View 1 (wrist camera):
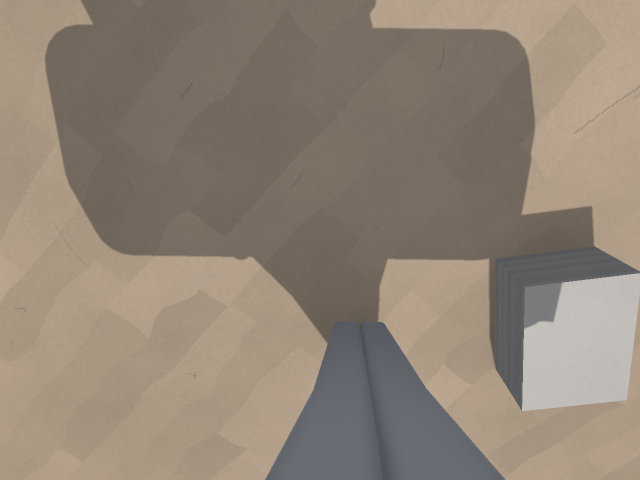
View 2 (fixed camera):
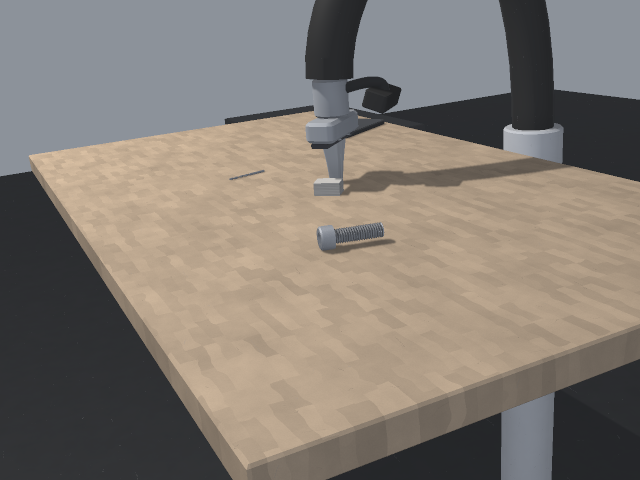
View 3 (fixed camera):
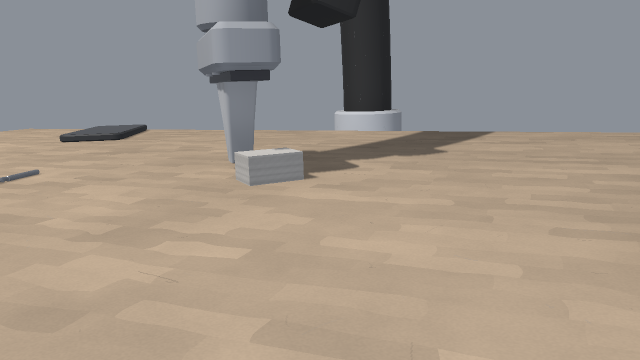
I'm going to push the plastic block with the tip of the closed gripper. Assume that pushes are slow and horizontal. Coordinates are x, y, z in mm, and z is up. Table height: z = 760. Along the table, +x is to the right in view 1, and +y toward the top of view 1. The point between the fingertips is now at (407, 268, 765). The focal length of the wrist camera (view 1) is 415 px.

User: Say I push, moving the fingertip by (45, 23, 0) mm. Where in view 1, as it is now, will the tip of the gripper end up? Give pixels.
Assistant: (547, 266)

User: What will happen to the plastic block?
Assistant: It slides, and turns clockwise by about 45° (seen from above).
